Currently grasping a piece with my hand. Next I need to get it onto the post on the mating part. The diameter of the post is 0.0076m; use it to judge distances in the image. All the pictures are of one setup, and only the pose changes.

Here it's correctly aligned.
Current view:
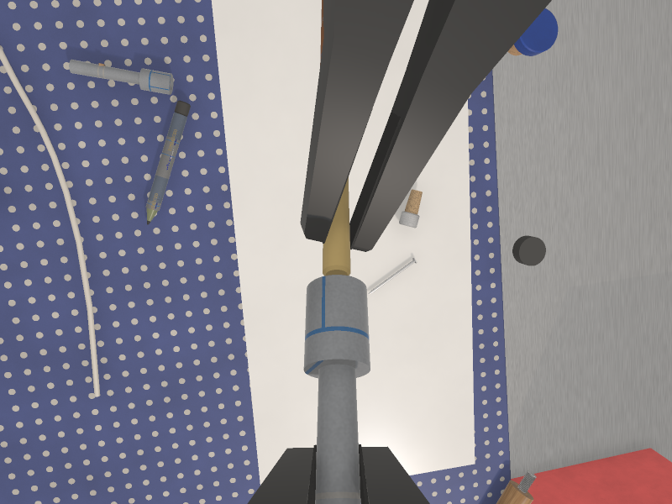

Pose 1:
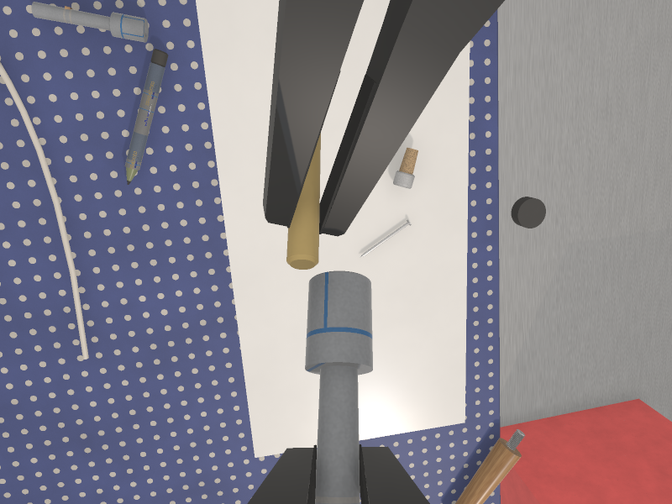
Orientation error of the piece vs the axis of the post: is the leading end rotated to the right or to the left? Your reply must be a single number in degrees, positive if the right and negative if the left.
1.0
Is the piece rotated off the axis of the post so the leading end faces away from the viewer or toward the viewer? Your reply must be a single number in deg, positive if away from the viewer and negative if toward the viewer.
-0.3
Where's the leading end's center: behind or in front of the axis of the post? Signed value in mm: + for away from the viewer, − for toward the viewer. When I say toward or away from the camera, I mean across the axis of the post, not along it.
9
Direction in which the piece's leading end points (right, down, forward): [0.01, -0.90, 0.44]

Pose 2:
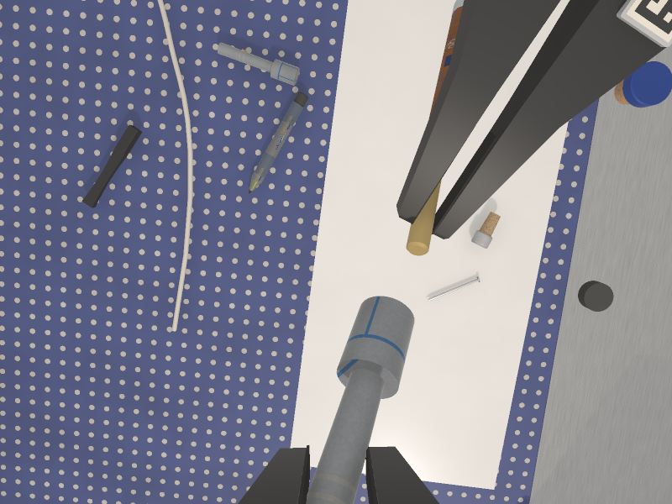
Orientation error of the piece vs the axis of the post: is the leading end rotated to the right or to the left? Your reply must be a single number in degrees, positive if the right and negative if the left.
3.1
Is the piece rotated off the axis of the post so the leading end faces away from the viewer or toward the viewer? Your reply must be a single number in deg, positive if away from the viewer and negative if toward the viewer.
14.8
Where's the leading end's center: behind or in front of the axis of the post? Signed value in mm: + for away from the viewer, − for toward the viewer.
-10
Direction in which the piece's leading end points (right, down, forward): [0.29, -0.63, 0.72]

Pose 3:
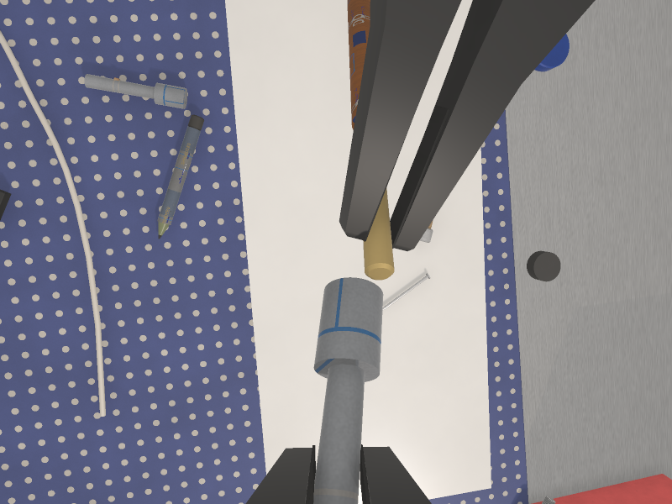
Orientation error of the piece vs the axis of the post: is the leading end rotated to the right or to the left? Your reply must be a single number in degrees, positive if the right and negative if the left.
5.9
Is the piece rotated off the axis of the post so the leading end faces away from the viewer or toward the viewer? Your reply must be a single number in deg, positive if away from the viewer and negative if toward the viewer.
0.5
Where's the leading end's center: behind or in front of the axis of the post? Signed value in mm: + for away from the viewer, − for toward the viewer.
7
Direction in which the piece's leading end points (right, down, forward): [0.09, -0.81, 0.58]

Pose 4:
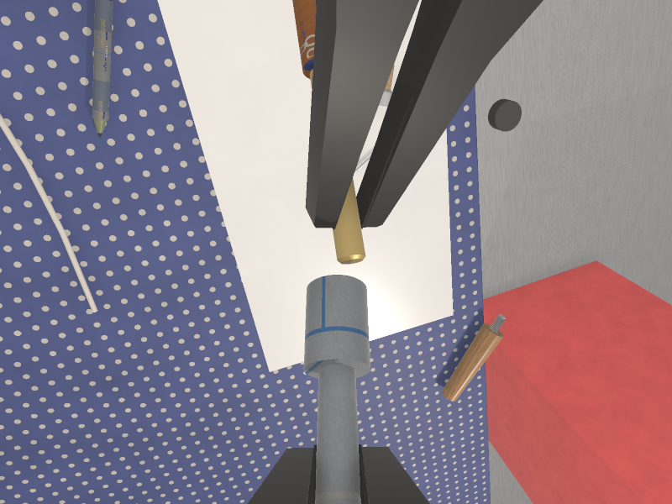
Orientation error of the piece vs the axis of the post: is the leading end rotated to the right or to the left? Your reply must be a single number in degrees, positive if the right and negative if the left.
6.7
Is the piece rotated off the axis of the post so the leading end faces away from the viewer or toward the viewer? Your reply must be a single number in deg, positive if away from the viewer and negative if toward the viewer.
19.7
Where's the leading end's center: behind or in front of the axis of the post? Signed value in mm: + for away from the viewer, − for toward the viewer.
1
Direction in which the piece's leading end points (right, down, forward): [-0.01, -0.84, 0.54]

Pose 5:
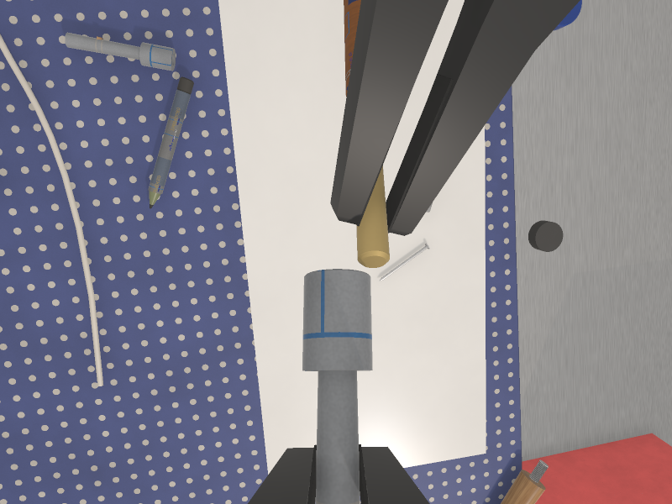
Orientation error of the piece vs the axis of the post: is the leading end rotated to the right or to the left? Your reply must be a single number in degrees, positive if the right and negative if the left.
0.9
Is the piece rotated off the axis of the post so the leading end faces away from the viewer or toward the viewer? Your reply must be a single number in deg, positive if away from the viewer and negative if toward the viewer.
-14.8
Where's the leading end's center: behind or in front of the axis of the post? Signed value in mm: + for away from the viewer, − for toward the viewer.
3
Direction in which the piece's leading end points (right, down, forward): [-0.01, -0.96, 0.27]
